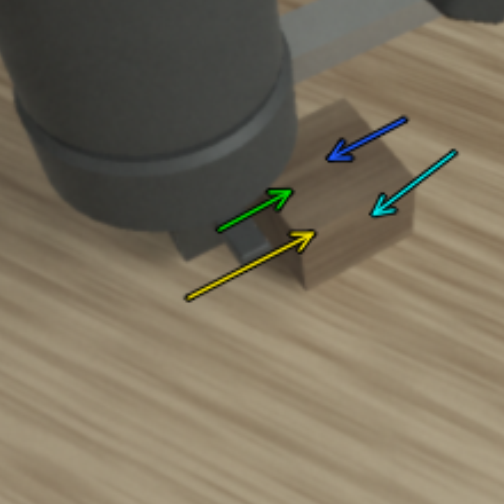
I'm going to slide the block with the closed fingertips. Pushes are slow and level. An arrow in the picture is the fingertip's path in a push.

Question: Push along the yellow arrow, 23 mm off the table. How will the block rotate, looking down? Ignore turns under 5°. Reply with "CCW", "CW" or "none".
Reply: CCW
